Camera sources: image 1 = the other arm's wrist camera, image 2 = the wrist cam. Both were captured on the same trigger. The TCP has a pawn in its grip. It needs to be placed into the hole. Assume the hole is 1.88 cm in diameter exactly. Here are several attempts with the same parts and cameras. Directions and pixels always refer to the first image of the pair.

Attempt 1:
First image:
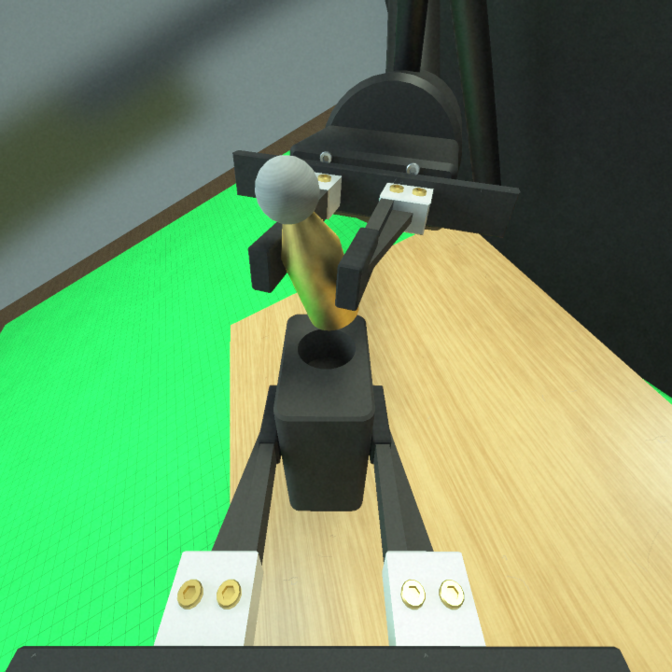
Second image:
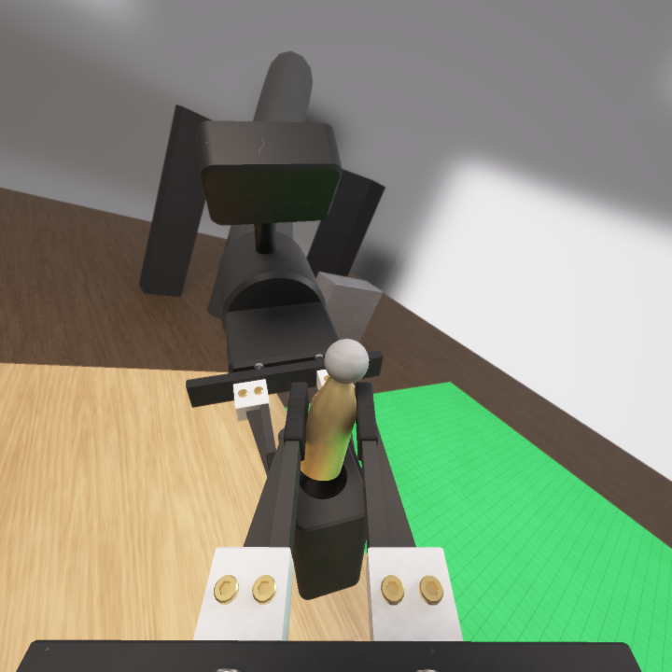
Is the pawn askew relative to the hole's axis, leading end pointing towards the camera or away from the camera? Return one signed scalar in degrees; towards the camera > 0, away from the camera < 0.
-11

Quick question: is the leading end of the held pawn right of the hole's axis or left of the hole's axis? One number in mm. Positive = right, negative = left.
+2

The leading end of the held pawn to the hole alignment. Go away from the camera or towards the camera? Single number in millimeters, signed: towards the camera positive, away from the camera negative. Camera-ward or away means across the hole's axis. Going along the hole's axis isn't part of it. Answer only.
+3

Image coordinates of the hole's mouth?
[326, 347]

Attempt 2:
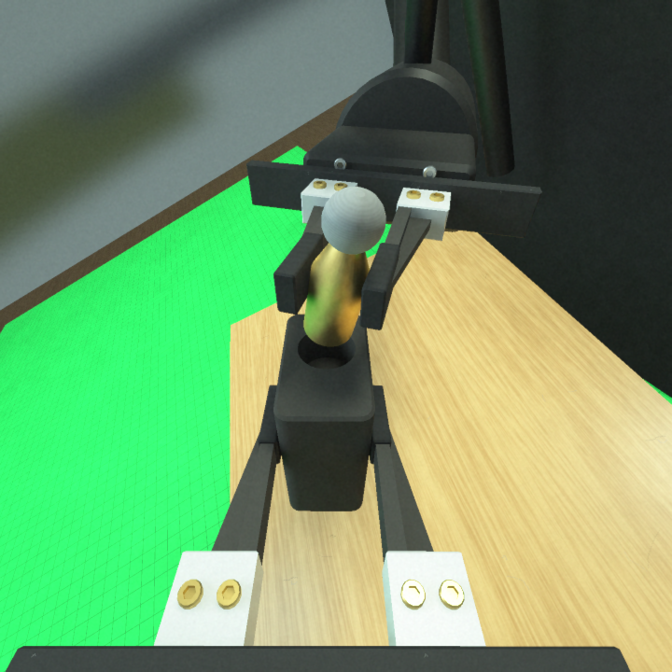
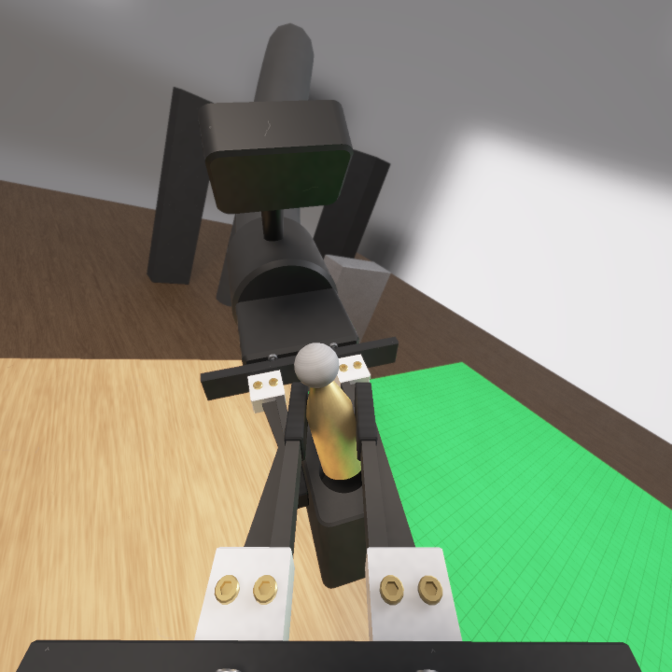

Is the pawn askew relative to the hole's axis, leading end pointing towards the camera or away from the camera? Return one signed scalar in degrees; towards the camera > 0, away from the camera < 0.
-16

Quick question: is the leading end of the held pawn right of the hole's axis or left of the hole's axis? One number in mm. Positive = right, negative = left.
+1

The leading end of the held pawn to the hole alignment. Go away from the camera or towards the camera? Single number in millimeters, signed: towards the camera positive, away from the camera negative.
+2

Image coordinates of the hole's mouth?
[326, 347]
